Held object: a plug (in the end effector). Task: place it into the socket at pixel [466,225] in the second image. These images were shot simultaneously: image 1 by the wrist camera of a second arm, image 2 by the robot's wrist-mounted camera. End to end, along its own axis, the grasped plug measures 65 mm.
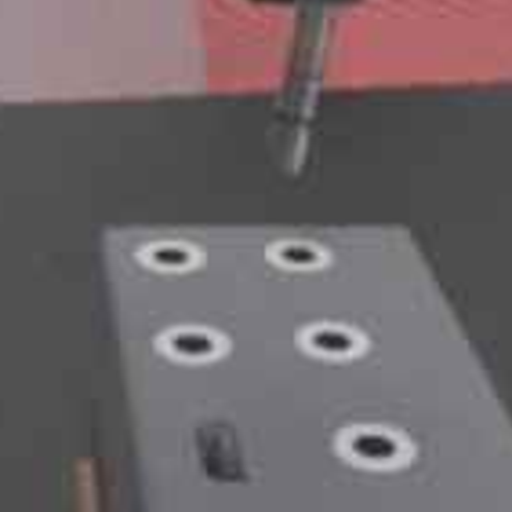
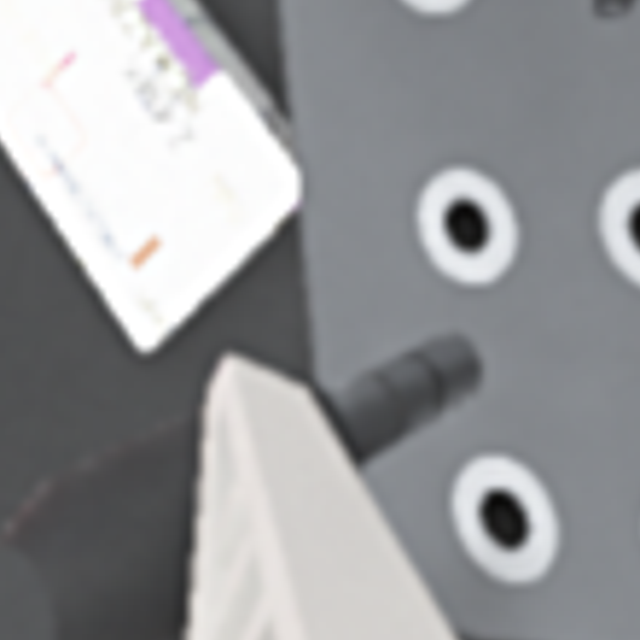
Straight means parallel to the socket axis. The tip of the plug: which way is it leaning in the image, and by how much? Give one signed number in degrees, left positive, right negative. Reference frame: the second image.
-6°
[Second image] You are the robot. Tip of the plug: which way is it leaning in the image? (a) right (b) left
a
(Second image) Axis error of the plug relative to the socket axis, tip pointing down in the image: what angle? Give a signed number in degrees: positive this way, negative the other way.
0
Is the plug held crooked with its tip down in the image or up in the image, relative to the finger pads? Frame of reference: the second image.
Up
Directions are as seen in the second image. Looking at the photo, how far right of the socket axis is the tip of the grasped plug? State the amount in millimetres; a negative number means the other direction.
+10.4
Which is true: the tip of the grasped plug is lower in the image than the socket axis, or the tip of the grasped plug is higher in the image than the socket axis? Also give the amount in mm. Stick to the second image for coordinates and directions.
5.7 mm lower
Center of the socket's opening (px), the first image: (332, 341)
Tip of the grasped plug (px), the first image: (283, 168)
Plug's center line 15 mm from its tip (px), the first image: (301, 82)
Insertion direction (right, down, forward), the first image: [-0.09, 0.87, 0.49]
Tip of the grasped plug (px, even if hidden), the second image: (459, 362)
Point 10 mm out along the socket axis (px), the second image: (435, 245)
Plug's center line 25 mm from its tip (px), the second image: (327, 439)
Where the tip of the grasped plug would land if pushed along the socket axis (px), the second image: (549, 289)
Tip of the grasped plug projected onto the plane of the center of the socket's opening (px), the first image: (269, 322)
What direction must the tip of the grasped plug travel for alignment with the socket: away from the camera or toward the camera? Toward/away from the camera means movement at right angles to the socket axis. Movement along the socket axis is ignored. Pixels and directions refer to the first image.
Toward
